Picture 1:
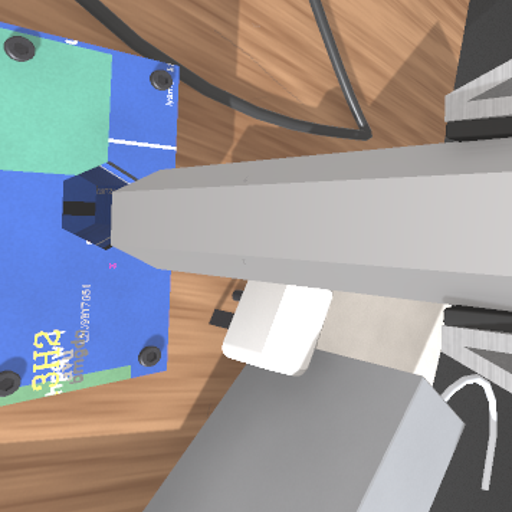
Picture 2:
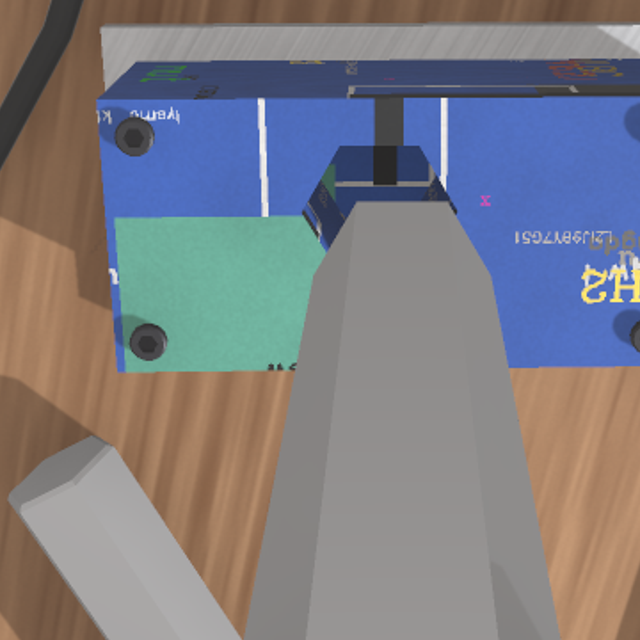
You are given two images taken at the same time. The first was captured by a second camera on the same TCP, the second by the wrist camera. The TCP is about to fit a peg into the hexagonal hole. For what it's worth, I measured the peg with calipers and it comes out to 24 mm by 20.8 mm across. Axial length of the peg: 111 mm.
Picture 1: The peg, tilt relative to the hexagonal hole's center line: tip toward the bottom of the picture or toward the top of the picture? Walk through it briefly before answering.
Tip at (156, 219)
50 mm back along its center line: (285, 220)
If it were straight, that would be at (290, 228)
The difference has a component of 7.4 px toward the top of the picture
At about 5.27 px/mm, that's 7.4 / 5.27 = 1.4 mm
Its tail end leans asin(1.4 / 50) = 2° that way, so its tip points toward the bottom of the picture
Answer: down
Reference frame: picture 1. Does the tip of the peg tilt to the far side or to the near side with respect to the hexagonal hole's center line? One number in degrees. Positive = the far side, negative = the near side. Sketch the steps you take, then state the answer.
If it were straight, the peg would be seen about 27° from end-on
It's seen about 25° from end-on
Its tail end leans 27 - 25 = 2° to the near side, so its tip points to the far side
Answer: 2
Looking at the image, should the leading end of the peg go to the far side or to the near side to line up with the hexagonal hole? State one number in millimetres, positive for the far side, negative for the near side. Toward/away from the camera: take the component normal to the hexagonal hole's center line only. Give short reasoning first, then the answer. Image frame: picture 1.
Picture 1: tip at (156, 219), hexagonal hole at (107, 205)
Picture 2: tip at (402, 273), hexagonal hole at (379, 212)
Let g be the gap along the axis, d the offset away from picture 1's camera, and s the offset downward in picture 1
s ≈ 2.7 mm
In picture 1 it looks 10.1 mm out along the axis: 0.39 g + 0.92 d - 0.02 s = 10.1
In picture 2 it looks 8.4 mm out along the axis: 0.27 g - 0.96 d + 0.07 s = 8.4
Solving: g = 27.8 mm, d = -0.7 mm
Answer: 0.7
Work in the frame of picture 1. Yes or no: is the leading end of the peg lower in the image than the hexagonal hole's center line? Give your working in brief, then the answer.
Tip at (156, 219), hexagonal hole at (107, 205)
Gap along the axis ≈ 27.9 mm
Pushed straight in, it lands at (104, 215)
Its miss has a component of 9.9 px toward the bottom of the picture
Scale that way ≈ 3.67 px/mm
Offset = 9.9 / 3.67 = 2.7 mm
Answer: yes
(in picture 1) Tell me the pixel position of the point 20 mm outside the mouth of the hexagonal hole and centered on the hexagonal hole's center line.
(144, 207)
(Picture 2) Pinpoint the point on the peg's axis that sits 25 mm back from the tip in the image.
(402, 345)
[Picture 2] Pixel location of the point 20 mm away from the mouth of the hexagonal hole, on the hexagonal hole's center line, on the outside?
(381, 250)
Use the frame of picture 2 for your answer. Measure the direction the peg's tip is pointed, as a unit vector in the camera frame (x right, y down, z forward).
[0.00, -0.34, 0.94]
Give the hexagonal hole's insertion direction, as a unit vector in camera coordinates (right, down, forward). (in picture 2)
[-0.03, -0.32, 0.95]
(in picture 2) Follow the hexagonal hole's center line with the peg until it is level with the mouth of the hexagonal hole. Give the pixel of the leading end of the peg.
(396, 216)
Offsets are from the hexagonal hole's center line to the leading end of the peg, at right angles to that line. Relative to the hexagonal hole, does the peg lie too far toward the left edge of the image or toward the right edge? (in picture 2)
It lies too far toward the right edge.
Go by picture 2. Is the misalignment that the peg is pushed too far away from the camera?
Yes
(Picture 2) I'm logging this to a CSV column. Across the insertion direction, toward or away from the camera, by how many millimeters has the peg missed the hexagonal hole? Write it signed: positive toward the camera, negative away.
-0.9
